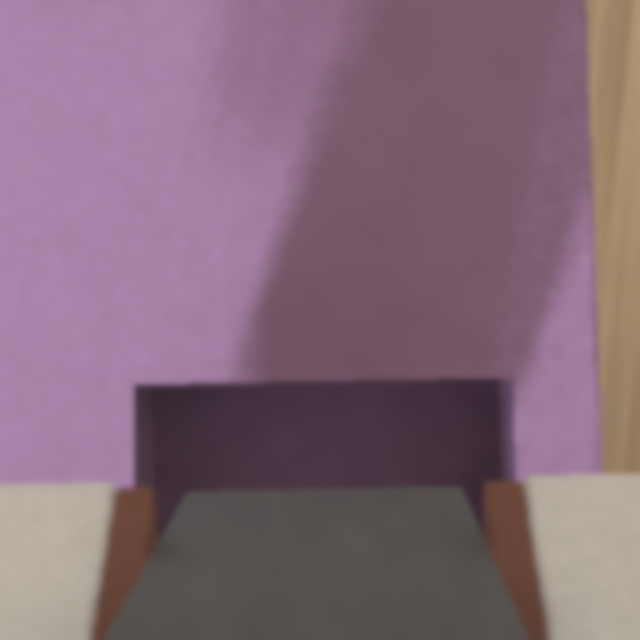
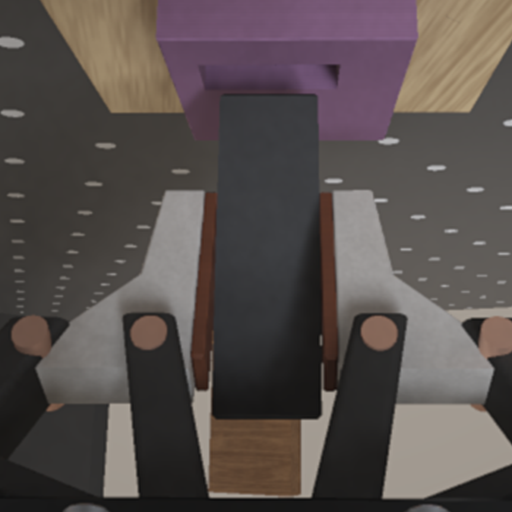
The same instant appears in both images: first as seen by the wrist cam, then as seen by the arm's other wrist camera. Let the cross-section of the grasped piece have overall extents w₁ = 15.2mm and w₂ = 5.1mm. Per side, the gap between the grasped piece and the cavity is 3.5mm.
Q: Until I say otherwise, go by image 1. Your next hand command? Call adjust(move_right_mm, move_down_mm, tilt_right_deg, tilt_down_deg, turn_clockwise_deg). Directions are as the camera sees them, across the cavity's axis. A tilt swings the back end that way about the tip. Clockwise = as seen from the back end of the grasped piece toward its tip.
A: adjust(0.0, -2.1, 0, 0, 0)
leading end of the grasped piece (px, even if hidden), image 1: (325, 535)
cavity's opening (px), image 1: (325, 487)
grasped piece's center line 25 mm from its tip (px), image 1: (320, 624)
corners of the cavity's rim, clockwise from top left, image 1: (133, 384), (513, 377), (519, 592), (134, 599)
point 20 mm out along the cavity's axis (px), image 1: (322, 542)
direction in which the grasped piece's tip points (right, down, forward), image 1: [0.00, 0.13, 0.99]
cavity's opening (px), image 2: (269, 77)
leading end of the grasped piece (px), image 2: (269, 97)
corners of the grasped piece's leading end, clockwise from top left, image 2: (224, 93), (314, 93), (313, 101), (226, 101)
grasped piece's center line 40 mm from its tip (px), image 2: (267, 366)
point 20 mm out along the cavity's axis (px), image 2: (269, 201)
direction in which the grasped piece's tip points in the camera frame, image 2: [0.00, -0.93, 0.36]
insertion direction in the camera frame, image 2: [0.00, -0.93, 0.36]
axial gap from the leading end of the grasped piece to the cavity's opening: 4.0 mm
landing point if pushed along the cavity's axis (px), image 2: (269, 73)
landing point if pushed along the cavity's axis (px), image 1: (325, 524)
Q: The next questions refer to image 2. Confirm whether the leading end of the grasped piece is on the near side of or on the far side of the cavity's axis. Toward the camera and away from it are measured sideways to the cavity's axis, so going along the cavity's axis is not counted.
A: near side
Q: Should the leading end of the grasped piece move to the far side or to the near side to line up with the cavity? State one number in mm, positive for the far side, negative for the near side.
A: 2.1
